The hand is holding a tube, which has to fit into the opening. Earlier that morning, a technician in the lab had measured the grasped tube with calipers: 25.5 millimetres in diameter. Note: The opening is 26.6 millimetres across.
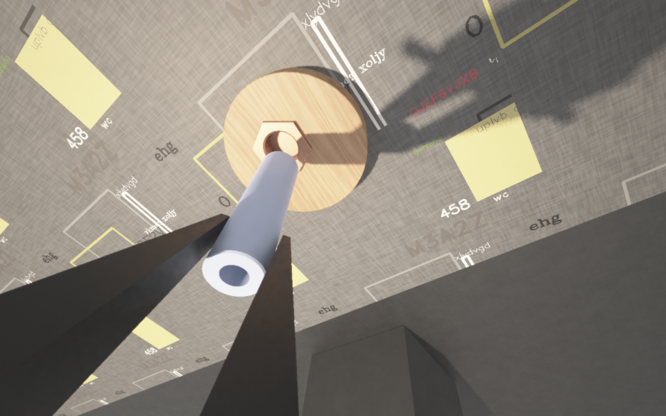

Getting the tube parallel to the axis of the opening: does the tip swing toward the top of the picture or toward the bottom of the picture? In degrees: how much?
0 degrees
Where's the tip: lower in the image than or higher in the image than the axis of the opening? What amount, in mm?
Lower, 1.9 mm
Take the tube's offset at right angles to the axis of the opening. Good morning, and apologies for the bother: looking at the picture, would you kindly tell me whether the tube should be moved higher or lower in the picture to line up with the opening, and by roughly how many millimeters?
Higher, by 1.9 mm
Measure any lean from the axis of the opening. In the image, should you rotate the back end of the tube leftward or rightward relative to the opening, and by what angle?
Leftward, 4°
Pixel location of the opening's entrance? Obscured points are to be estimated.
(281, 148)
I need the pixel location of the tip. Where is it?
(280, 168)
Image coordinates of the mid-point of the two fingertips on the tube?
(254, 233)
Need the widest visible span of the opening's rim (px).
35 px
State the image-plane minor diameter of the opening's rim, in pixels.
30 px
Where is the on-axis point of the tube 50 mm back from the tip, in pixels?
(263, 206)
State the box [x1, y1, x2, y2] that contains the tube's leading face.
[261, 151, 298, 184]
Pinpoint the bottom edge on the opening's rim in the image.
(282, 164)
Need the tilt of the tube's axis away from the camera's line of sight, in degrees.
27 degrees
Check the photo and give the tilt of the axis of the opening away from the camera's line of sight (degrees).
26 degrees
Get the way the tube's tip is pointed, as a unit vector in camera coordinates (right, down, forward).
[0.02, -0.54, 0.84]
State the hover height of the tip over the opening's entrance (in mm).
32.3 mm
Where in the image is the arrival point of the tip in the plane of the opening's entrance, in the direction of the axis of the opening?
(290, 151)
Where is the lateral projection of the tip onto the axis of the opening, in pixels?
(269, 165)
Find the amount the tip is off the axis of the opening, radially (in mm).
7.7 mm
